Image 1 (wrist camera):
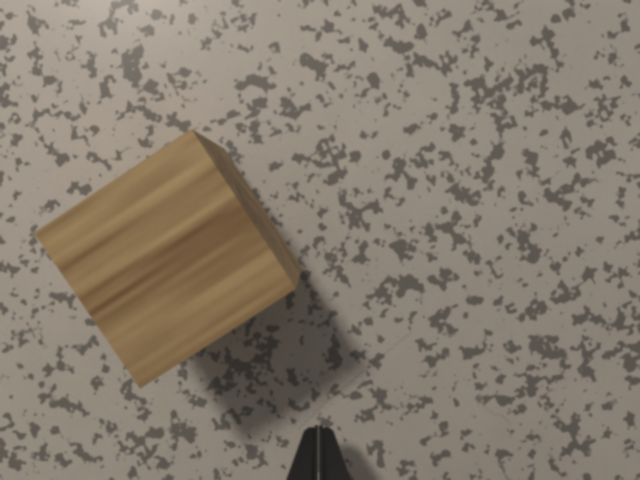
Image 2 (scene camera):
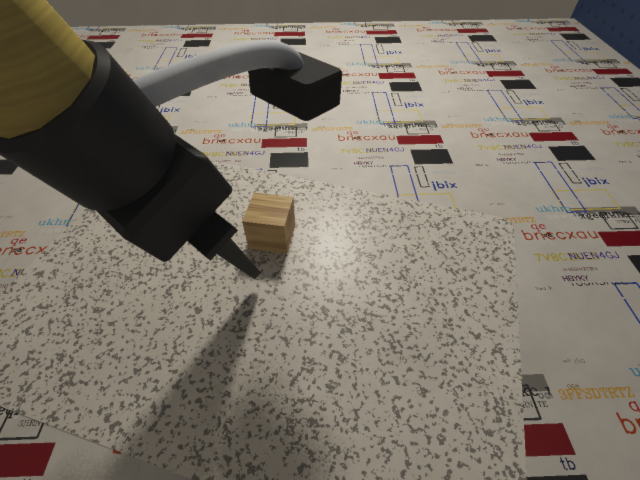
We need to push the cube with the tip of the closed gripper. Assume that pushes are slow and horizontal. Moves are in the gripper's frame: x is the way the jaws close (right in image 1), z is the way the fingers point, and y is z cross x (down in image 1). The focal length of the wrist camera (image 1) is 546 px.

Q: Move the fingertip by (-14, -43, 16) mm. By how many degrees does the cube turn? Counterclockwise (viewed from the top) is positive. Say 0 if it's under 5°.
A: 19

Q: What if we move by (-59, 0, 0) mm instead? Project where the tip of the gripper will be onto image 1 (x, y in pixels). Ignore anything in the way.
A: (87, 436)

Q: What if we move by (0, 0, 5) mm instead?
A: (318, 422)
